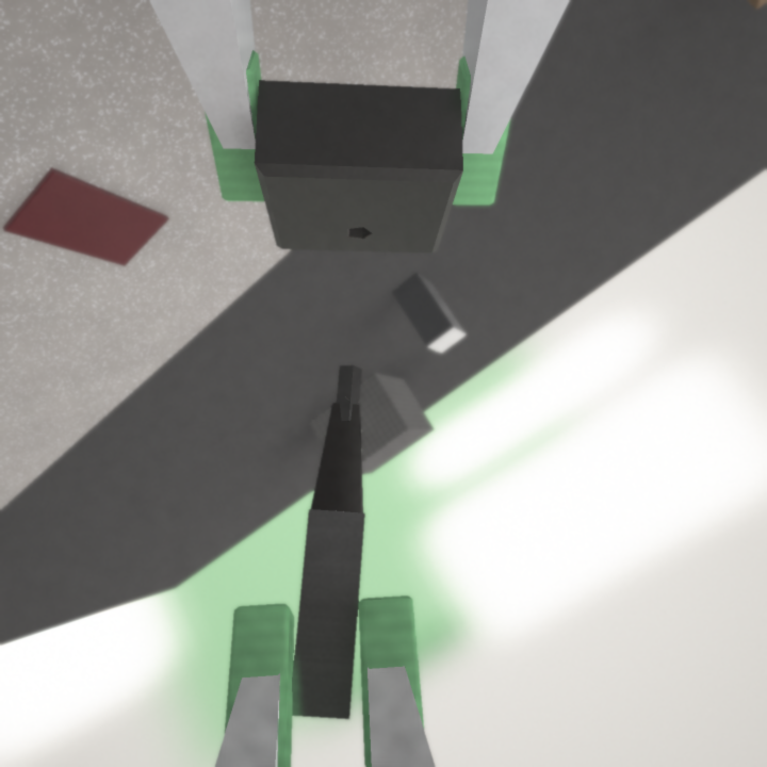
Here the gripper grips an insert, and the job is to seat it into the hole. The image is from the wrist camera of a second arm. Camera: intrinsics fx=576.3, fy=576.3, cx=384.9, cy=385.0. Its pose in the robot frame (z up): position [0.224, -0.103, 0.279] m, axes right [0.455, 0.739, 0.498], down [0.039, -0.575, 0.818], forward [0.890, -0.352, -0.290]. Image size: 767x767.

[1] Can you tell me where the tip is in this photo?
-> (349, 367)
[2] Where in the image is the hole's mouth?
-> (359, 233)
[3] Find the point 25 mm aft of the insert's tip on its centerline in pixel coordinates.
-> (337, 512)
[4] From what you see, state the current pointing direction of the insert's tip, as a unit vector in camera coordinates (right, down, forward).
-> [0.07, -0.97, 0.22]
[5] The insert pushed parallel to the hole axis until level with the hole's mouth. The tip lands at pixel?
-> (351, 238)
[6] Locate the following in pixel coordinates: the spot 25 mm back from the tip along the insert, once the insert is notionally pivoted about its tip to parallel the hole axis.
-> (347, 513)
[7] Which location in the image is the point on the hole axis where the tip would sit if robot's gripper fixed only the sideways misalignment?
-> (357, 365)
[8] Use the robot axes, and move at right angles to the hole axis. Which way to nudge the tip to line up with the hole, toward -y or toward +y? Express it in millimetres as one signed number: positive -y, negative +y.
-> -1.9
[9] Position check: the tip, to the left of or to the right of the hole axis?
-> Left
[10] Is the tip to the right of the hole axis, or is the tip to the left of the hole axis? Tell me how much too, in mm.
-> 1.4 mm left
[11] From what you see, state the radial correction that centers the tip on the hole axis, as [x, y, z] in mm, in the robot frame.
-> [-0.9, 1.9, 0.9]
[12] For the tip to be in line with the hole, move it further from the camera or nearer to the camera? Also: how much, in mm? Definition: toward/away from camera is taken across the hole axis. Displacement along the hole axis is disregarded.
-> 1.9 mm nearer
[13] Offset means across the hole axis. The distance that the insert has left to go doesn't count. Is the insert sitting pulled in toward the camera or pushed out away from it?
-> Pushed out away from the camera, 1.9 mm.
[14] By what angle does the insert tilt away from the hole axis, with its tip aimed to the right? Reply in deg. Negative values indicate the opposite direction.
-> 4
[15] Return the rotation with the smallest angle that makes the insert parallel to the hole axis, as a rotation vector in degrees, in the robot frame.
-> [-4, 2, 0]
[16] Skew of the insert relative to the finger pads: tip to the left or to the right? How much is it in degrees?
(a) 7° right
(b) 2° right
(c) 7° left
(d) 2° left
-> a
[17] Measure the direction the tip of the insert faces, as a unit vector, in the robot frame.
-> [0.19, 0.53, -0.83]
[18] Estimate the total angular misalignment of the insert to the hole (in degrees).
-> 4
